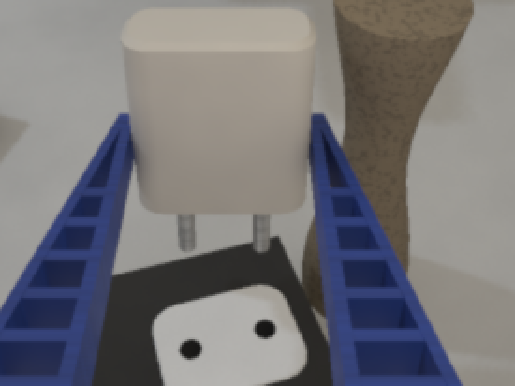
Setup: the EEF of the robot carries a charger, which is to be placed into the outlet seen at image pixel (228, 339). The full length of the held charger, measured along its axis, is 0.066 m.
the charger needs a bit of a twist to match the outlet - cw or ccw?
ccw
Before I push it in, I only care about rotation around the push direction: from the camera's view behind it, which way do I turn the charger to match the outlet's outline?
Counterclockwise
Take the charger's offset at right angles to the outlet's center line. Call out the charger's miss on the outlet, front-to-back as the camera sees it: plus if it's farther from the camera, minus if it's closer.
+19 mm
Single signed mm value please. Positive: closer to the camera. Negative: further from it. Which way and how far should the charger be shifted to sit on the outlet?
19
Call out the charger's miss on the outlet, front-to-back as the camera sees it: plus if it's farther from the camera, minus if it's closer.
+19 mm
